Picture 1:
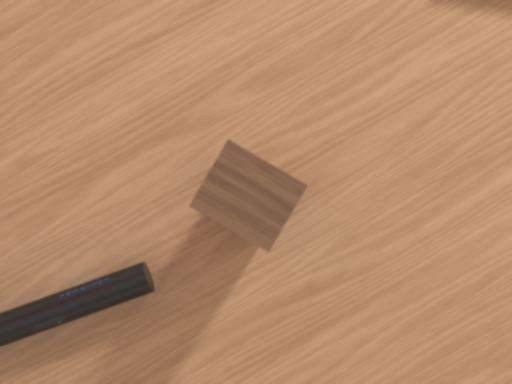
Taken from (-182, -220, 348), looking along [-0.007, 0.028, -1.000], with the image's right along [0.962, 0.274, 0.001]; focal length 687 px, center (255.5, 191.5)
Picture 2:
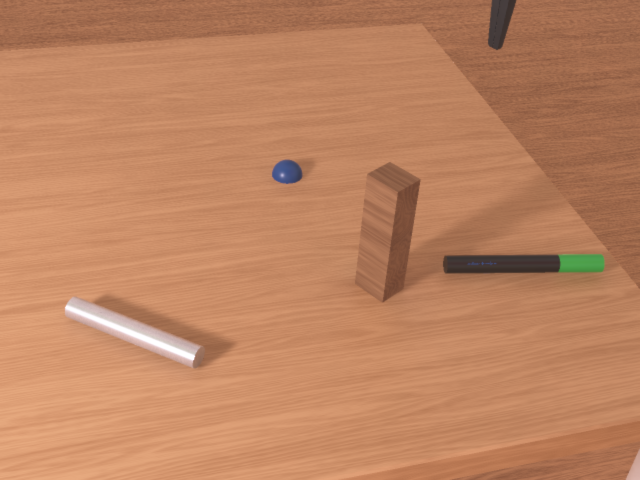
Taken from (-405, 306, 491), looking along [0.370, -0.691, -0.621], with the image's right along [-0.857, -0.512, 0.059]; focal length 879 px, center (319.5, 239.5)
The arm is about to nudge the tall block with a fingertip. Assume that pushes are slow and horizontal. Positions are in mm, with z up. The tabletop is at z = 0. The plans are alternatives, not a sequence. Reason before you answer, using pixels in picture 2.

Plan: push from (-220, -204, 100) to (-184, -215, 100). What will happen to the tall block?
Center of mass: (386, 234)
Path: (426, 212) to (391, 189)
The push is 100 mm up, and the edge of the base is 16 mm past the center of mass.
Tipping takes table friction over about 0.2, and most tables have more.
Answer: It starts to tip over.

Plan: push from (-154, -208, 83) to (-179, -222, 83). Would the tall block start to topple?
Center of mass: (386, 234)
Path: (350, 197) to (387, 200)
The push is 83 mm up, and the edge of the base is 18 mm past the center of mass.
Tipping takes table friction over about 0.2, and most tables have more.
Answer: Yes.
